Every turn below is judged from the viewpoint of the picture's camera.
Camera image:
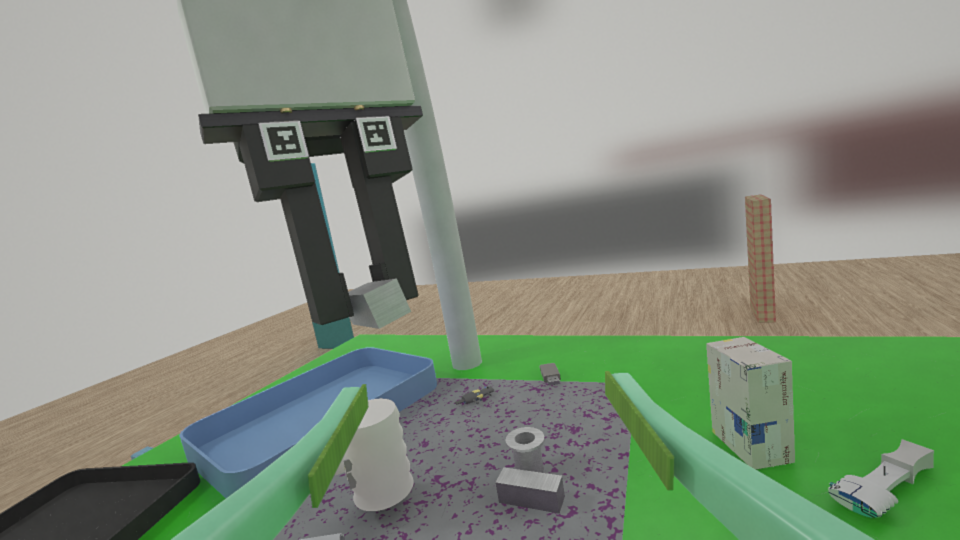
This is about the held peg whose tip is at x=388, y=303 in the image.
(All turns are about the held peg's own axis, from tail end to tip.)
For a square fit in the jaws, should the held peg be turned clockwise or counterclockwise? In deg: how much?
11 degrees clockwise
